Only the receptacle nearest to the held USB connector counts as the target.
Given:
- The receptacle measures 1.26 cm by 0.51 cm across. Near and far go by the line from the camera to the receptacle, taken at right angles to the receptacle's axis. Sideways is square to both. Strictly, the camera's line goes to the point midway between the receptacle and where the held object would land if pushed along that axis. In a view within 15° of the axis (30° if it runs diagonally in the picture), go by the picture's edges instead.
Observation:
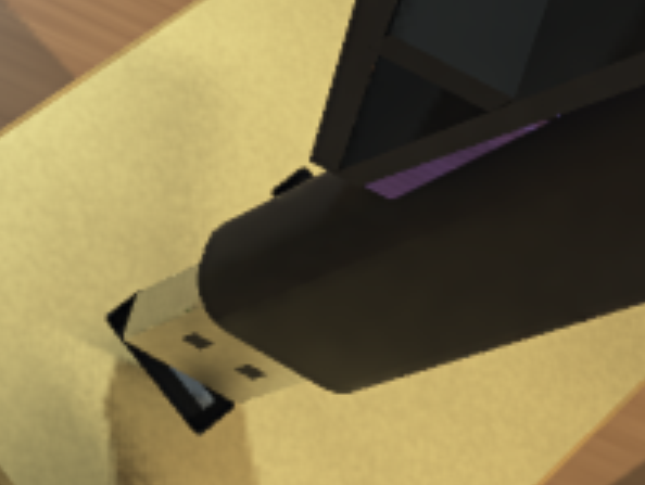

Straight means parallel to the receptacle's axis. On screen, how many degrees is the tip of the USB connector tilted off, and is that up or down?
9.8°, up
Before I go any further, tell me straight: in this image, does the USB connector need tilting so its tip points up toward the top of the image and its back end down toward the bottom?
No
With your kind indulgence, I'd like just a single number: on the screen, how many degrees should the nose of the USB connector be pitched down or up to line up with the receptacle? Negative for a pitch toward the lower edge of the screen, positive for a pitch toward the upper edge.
-9.8°
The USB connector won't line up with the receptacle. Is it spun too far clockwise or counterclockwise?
It's spun 31.2° too far counterclockwise.
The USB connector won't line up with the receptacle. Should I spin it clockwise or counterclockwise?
Spin it 31.2° clockwise.
